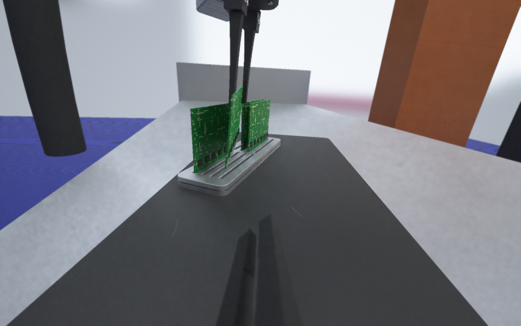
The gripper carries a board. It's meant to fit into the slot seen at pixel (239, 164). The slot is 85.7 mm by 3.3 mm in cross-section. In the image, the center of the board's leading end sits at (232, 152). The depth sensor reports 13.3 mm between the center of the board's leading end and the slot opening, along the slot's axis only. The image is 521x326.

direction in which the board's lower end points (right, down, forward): [-0.14, 0.89, 0.44]
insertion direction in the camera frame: [-0.05, 0.93, 0.35]
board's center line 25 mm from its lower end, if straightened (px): (232, 130)
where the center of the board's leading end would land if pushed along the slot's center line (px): (232, 163)
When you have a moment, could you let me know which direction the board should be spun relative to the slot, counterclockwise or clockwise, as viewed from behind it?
Clockwise
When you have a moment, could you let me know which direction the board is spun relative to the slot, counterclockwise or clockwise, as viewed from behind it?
Counterclockwise
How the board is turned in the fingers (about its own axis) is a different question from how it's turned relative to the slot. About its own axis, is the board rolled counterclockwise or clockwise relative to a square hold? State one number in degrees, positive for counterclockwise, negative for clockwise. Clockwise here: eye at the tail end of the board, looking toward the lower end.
8
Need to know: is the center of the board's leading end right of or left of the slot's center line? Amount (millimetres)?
left, 8 mm
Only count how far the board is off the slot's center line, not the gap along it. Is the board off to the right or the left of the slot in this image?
The left
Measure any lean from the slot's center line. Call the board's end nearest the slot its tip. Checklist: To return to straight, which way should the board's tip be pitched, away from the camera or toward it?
The tip should be pitched 6° toward the camera.
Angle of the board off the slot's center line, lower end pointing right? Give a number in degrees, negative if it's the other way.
-5
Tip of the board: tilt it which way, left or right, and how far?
5° to the right
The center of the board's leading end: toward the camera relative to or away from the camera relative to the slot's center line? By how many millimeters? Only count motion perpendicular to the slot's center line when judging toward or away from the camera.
Can't tell exactly from this view: probably between 1 mm away and 15 mm away. A closer look or another angle would help.
